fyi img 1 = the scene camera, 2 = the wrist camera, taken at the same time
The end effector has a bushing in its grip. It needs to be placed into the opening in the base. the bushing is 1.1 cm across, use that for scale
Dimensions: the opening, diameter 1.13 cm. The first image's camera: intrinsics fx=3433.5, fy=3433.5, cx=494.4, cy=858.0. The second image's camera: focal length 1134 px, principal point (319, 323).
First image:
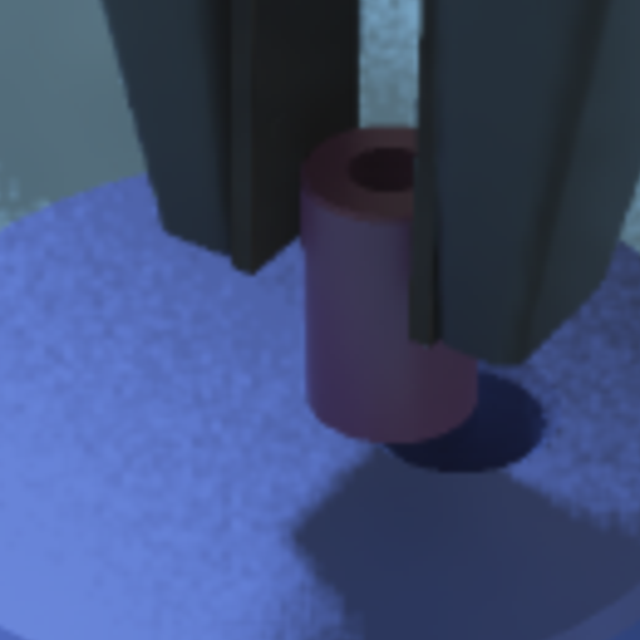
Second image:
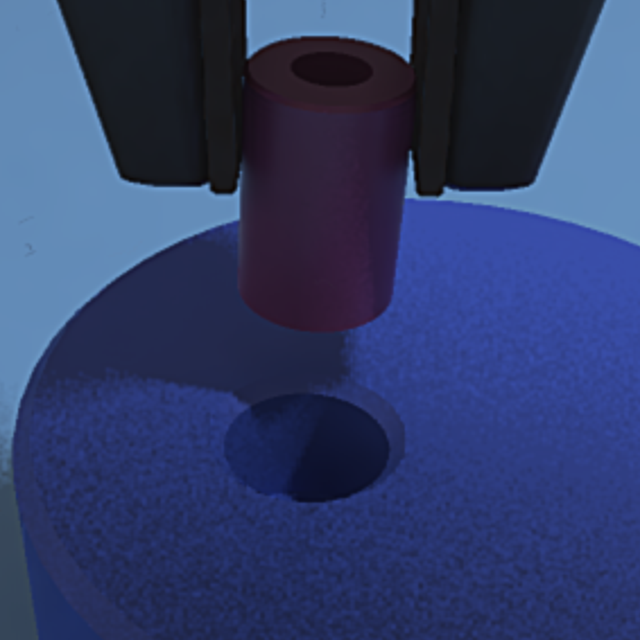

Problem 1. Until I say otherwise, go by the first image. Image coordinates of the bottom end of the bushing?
(392, 392)
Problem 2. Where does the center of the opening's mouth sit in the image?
(461, 409)
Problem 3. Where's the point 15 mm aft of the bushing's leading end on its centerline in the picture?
(389, 189)
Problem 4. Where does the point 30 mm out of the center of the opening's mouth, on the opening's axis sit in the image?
(464, 12)
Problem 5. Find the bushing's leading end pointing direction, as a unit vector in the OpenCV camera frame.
[-0.01, 0.73, 0.68]
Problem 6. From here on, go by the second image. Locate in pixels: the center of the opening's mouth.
(307, 433)
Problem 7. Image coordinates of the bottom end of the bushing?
(315, 285)
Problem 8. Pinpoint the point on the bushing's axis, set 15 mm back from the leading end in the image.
(330, 89)
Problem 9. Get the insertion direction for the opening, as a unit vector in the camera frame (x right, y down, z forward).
[-0.04, 0.82, 0.57]
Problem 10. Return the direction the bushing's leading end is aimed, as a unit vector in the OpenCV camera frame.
[-0.06, 0.80, 0.60]
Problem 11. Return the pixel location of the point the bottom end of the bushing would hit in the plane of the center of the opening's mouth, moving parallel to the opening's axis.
(312, 360)
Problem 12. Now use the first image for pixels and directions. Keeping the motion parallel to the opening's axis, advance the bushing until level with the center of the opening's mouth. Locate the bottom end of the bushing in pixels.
(393, 474)
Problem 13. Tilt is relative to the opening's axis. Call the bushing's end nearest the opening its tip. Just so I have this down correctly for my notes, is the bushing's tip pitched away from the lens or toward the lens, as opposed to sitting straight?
Toward
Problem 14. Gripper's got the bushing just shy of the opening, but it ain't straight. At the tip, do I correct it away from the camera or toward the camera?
Away
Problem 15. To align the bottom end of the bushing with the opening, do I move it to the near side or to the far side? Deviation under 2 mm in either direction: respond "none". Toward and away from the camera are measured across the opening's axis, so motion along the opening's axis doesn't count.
far side
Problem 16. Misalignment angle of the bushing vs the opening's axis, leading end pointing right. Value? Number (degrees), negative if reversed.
0
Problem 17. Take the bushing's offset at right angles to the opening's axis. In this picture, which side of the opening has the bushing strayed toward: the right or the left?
It has strayed toward the left.
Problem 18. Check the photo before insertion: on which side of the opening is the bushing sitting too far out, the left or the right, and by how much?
The left, 4.5 mm
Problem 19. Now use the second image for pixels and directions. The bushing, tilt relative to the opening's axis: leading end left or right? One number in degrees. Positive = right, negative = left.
-1
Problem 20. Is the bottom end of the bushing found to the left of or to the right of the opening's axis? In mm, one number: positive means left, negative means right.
-0.1
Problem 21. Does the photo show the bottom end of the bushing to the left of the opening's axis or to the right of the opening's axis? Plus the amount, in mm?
right, 0.1 mm
